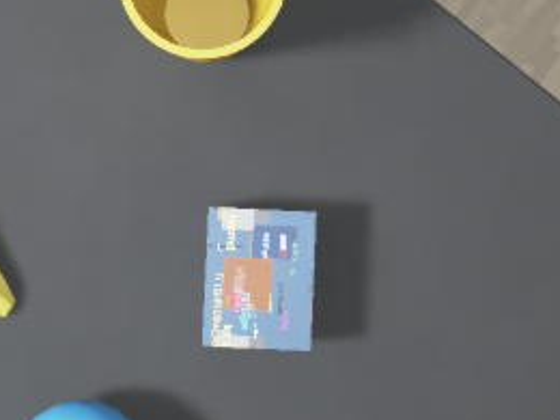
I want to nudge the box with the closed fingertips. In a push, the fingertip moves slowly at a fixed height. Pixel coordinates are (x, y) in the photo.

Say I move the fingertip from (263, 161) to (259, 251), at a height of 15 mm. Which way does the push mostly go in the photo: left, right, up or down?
down

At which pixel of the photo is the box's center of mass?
(258, 276)

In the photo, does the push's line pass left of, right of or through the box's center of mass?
Through it

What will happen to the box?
It slides along with almost no turn.
